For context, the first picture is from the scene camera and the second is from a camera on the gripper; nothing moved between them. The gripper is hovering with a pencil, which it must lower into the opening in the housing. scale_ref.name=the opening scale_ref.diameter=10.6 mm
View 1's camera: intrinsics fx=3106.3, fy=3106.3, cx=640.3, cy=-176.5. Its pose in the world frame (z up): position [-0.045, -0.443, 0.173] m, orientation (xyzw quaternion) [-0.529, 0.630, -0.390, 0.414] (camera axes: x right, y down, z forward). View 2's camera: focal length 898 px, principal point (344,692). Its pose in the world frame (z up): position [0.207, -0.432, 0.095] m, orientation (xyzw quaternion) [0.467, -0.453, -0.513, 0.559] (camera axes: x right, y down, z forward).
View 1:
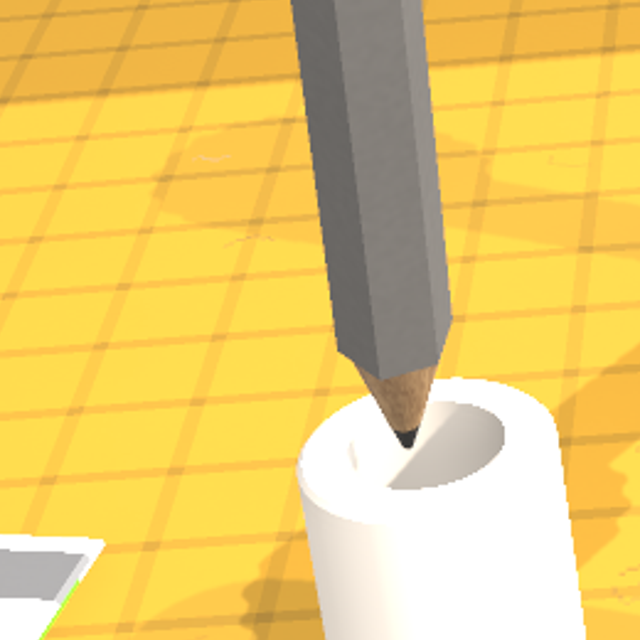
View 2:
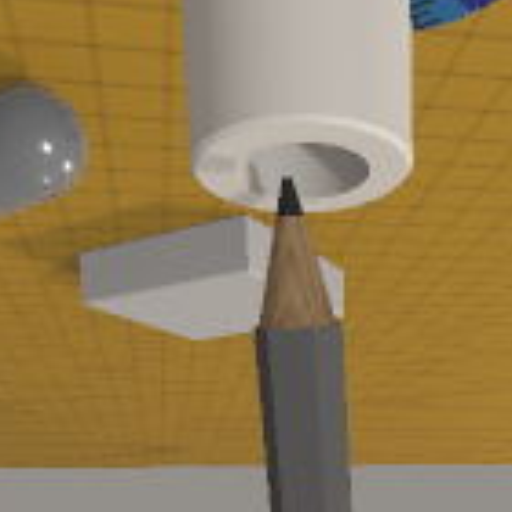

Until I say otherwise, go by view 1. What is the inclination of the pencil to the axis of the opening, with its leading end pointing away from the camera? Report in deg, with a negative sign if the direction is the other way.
19
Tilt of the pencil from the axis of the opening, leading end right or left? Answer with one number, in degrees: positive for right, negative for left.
-2
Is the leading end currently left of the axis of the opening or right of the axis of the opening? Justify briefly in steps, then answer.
Leading end at (407,444), opening at (426,444)
Gap along the axis ≈ 0.3 mm
Pushed straight in, it lands at (408,448)
Its miss has a component of 18.0 px left
Scale that way ≈ 15.43 px/mm
Offset = 18.0 / 15.43 = 1.2 mm
=> left
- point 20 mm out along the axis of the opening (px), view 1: (383,171)
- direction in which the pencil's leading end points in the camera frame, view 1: [0.03, 0.78, 0.63]
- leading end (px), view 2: (287,177)
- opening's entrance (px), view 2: (302,173)
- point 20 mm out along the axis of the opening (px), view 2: (310,439)
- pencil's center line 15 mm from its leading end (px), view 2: (301,380)
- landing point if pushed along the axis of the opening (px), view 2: (287,173)
